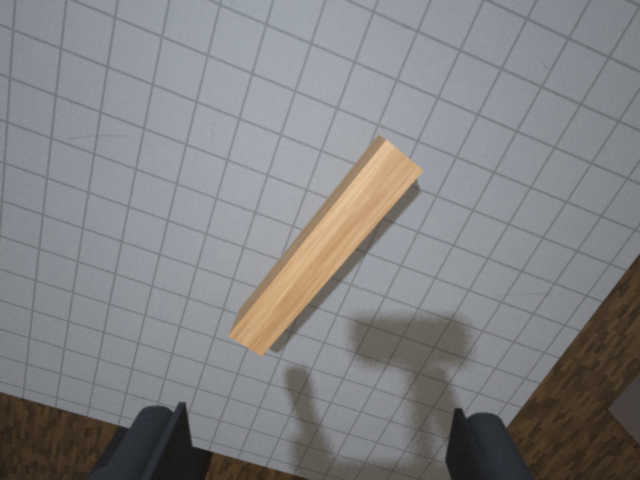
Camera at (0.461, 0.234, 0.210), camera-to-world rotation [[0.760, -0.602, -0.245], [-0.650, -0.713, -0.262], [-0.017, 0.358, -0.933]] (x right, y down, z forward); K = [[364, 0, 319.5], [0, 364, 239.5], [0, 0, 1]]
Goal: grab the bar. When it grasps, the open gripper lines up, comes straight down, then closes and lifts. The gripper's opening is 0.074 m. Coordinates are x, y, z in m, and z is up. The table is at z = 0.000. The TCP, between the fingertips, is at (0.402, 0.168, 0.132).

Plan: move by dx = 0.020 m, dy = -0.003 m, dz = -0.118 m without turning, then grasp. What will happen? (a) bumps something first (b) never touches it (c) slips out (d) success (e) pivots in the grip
a
